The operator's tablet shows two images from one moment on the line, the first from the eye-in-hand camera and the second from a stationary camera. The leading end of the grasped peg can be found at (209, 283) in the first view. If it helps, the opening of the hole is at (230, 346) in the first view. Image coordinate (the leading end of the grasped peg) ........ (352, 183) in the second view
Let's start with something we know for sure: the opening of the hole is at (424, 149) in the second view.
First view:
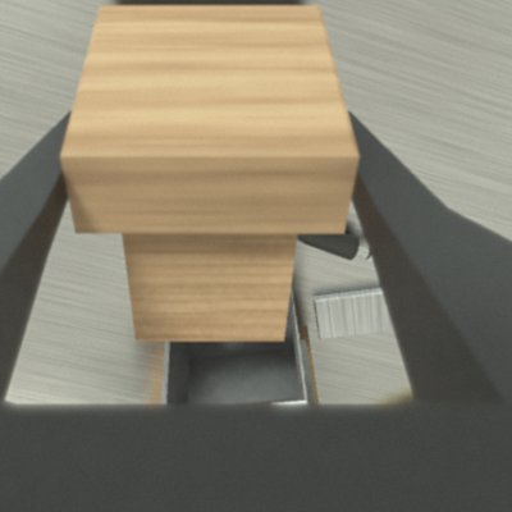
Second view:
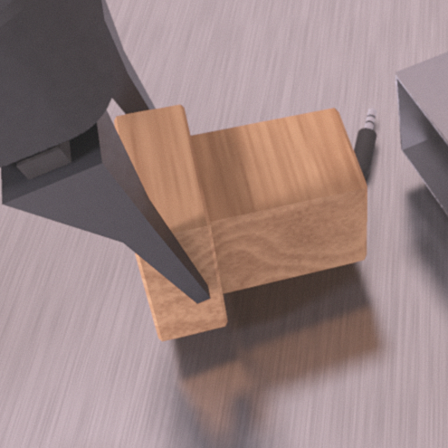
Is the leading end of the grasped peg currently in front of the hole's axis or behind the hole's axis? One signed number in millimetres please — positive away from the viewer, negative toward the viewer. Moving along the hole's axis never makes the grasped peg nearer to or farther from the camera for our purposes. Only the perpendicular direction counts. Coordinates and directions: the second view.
-0.9

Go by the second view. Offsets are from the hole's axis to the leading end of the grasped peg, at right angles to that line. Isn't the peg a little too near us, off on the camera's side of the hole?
Yes

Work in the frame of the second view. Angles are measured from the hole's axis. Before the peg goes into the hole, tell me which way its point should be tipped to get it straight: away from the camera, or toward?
Away

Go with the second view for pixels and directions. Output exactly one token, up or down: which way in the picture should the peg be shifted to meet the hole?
up

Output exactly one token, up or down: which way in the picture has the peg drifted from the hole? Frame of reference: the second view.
down

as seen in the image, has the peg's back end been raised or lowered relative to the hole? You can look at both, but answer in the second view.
it's been raised.

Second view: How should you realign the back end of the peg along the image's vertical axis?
Tilt it down
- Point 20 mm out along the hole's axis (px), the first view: (220, 304)
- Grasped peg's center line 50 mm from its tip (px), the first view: (209, 152)
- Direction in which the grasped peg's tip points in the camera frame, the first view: [0.00, 0.77, 0.64]
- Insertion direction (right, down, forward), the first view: [0.17, 0.81, 0.56]
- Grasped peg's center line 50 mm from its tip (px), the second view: (210, 214)
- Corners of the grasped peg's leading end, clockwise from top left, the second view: (338, 111), (367, 187), (366, 254), (340, 180)
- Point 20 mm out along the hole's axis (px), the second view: (375, 170)
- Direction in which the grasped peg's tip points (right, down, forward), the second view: [0.95, -0.19, 0.26]
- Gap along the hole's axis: 29.5 mm
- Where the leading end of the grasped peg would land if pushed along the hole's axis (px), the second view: (426, 151)
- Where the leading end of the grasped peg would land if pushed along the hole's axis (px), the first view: (226, 347)
